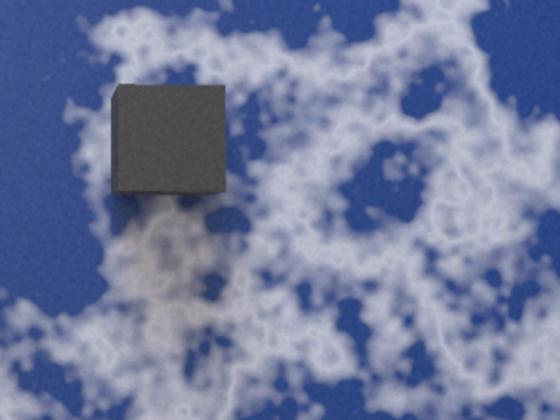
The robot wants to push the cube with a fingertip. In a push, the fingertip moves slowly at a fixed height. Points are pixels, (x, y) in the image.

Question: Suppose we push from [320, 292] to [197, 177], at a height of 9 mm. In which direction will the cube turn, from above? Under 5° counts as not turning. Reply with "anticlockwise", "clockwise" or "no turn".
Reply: no turn
